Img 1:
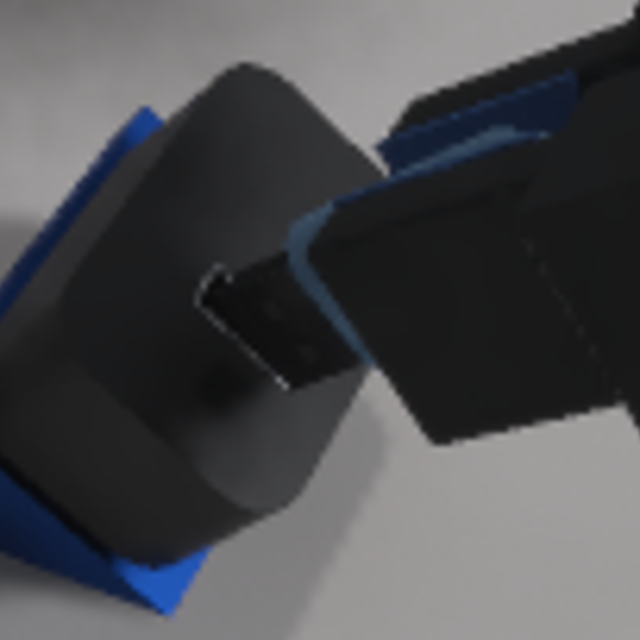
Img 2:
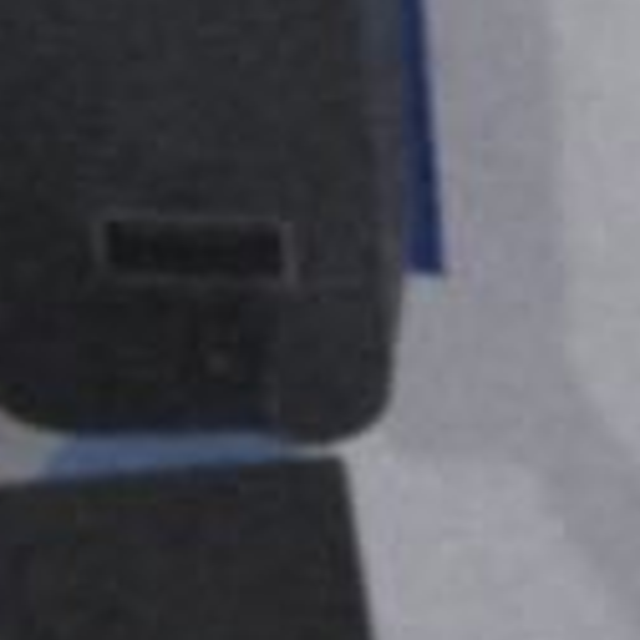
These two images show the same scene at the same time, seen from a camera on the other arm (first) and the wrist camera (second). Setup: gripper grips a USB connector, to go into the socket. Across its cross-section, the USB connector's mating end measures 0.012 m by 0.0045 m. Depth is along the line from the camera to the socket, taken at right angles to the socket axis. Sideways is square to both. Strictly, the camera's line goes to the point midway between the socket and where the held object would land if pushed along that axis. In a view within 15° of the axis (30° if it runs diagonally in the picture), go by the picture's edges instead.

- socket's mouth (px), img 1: [253, 327]
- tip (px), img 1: [262, 332]
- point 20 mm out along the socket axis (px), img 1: [379, 243]
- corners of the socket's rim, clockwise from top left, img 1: [218, 268], [309, 353], [289, 387], [196, 301]
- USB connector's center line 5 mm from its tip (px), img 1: [296, 318]
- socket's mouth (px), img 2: [192, 249]
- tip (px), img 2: [185, 324]
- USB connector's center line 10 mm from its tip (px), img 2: [179, 446]
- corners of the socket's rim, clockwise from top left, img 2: [97, 216], [281, 223], [288, 281], [106, 274]
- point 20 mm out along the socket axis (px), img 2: [135, 481]
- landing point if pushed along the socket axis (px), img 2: [195, 284]
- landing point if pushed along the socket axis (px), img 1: [240, 347]

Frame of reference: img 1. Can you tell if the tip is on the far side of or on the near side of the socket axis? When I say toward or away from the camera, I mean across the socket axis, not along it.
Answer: near side
